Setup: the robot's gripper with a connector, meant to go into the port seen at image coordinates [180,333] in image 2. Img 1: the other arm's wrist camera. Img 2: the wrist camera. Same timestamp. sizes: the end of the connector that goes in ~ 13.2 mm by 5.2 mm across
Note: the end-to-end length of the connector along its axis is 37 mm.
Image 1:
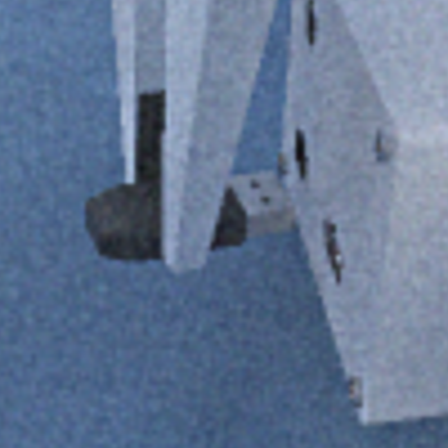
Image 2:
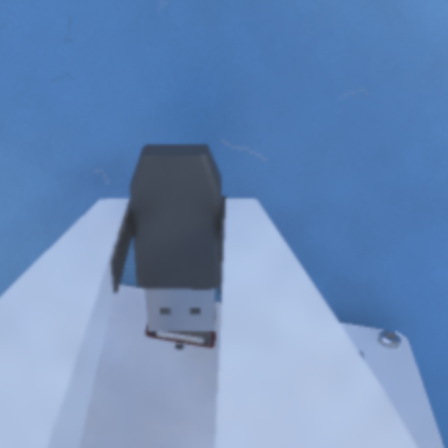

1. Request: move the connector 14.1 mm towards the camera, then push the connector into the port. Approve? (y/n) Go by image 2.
No. That move goes the wrong way. Swing the connector's rear end 11.3° right and 2.8° away from the camera, pivoting on its leading end. Shift the connector 14.1 mm away from the camera. Then slide it straight in.
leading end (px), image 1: (283, 199)
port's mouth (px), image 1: (333, 251)
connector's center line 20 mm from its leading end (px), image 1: (184, 214)
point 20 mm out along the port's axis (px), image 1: (234, 258)
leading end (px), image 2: (182, 324)
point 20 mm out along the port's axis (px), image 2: (196, 254)
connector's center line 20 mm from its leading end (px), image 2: (178, 235)
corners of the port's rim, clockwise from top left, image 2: (151, 321), (211, 332), (210, 345), (149, 335)
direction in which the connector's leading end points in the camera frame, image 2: [0.00, 0.89, 0.46]
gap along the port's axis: 11.1 mm
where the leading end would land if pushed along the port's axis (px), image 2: (173, 369)
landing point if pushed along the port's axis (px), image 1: (338, 196)
